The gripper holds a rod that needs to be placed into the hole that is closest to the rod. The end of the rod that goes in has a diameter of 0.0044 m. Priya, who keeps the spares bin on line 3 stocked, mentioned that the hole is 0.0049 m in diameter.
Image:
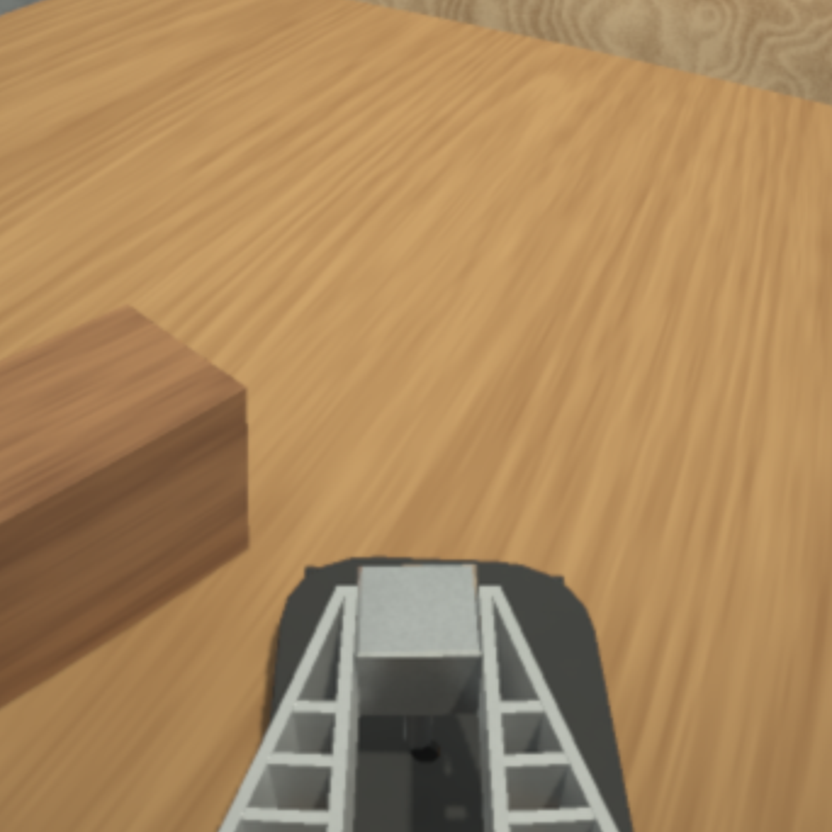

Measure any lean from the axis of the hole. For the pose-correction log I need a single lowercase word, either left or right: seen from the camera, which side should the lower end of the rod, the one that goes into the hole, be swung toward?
left

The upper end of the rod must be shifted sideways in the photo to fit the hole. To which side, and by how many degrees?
Right, 5°

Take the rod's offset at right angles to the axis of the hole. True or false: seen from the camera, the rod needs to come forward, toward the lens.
True

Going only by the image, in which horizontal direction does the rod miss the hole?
Leftward

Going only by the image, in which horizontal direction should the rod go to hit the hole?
Rightward
